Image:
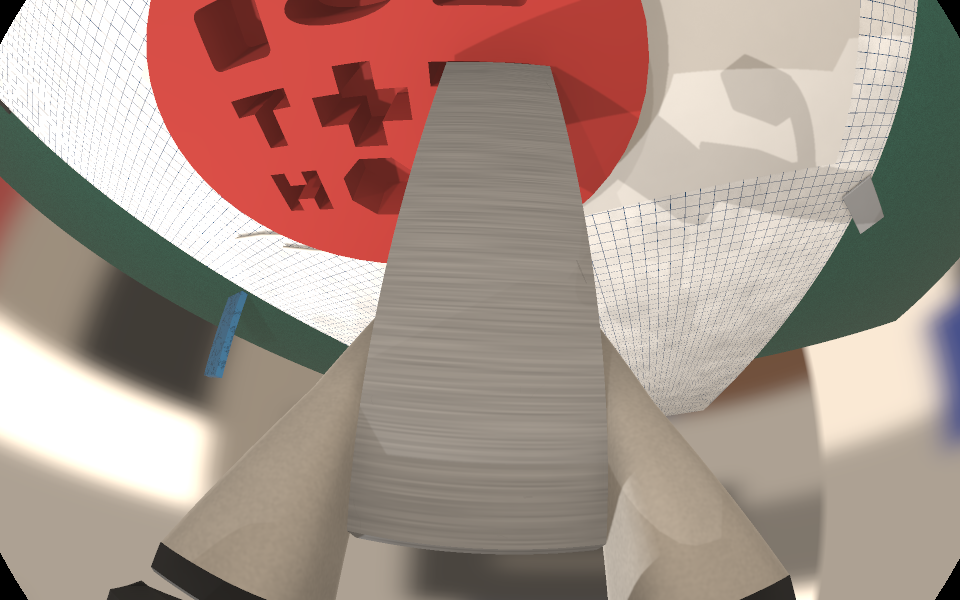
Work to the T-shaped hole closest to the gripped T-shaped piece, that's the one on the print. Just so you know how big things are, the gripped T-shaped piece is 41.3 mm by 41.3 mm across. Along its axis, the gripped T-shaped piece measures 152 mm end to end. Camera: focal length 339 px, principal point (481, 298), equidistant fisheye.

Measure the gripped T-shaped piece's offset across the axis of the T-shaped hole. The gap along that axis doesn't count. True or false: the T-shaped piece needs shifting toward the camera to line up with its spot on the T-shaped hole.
False
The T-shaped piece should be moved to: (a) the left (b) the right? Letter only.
a
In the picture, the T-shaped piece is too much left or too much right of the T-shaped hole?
Too much right
